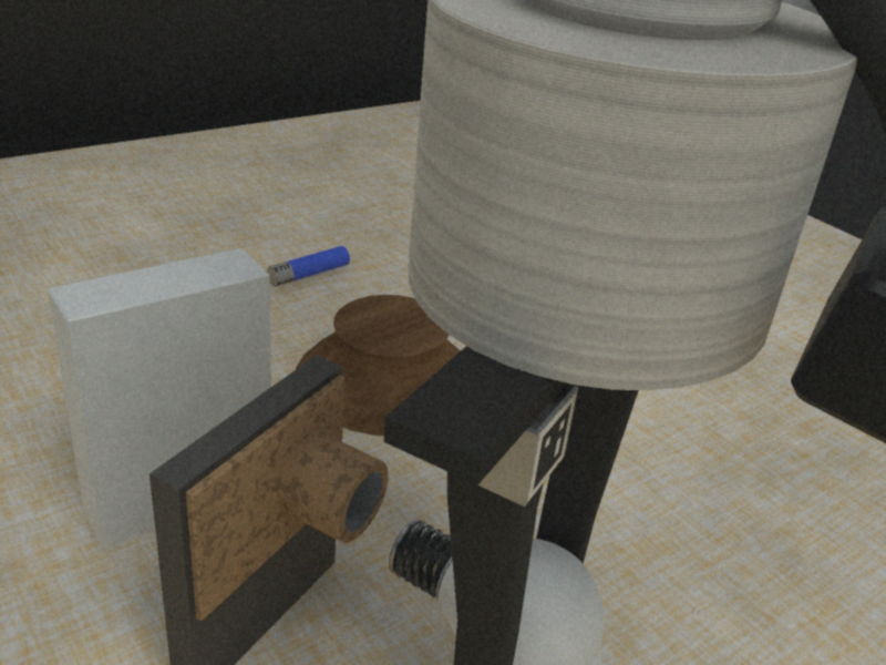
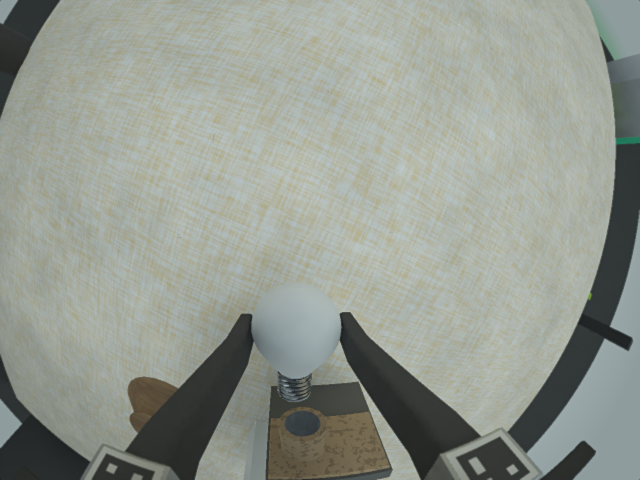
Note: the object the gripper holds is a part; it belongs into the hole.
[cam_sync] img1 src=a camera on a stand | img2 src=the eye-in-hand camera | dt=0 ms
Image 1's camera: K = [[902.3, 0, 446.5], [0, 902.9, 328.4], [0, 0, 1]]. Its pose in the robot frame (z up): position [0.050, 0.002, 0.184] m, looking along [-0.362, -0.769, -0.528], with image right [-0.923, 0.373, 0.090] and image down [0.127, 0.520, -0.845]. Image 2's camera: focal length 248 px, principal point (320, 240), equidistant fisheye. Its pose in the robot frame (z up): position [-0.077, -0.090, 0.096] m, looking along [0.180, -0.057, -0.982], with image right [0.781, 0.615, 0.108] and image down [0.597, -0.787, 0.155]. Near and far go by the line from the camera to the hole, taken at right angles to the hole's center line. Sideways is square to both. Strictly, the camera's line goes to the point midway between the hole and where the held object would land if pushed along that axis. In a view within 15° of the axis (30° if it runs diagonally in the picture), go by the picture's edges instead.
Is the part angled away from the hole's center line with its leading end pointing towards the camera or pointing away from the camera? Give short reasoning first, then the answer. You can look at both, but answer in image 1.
If it were straight, the part would be seen about 70° from end-on
It's seen about 68° from end-on
Its rear end leans 70 - 68 = 2° towards the camera, so its leading end points away from the camera
Answer: Away
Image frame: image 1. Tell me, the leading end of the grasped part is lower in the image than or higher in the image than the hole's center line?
Lower
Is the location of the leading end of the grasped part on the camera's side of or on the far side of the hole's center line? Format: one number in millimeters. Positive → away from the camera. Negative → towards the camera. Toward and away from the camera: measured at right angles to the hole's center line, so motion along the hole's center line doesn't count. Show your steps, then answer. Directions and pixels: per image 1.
Image 1: leading end at (405, 545), hole at (364, 502)
Image 2: leading end at (294, 391), hole at (302, 423)
Let g be the gap along the axis, d the offset away from image 1's camera, and s the offset downward in image 1
s ≈ 5.3 mm
In image 1 it looks 15.5 mm out along the axis: 0.92 g + 0.4 d = 15.5
In image 2 it looks -3.6 mm across the axis (right is positive): -0.68 d + 0.74 s = -3.6
Solving: g = 12.0 mm, d = 11.1 mm
Answer: 11.1
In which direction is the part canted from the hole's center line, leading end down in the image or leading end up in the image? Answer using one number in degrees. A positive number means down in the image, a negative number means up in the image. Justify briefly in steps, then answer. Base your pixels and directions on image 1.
Leading end at (405, 545)
50 mm back along its center line: (564, 636)
If it were straight, that would be at (569, 629)
The difference has a component of 8.2 px down in the image
At about 4.05 px/mm, that's 8.2 / 4.05 = 2.0 mm
Its rear end leans asin(2.0 / 50) = 2° that way, so its leading end points up in the image
Answer: -2
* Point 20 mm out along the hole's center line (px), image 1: (426, 533)
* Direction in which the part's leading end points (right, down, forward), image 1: [-0.83, -0.36, 0.43]
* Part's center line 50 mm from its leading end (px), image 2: (297, 304)
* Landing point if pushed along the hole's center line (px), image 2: (295, 407)
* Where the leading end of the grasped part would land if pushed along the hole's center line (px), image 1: (369, 526)
